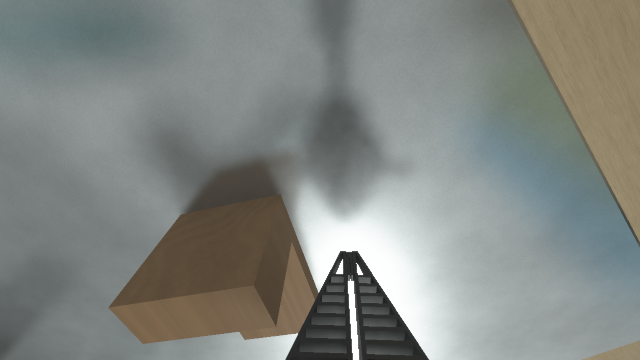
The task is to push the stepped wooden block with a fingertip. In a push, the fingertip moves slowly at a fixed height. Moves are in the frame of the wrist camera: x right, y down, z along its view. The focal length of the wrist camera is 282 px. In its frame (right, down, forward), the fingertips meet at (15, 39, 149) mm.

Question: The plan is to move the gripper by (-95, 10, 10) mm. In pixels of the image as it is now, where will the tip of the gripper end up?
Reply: (178, 268)

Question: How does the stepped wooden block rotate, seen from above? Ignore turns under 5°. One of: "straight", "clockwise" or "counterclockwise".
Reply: straight
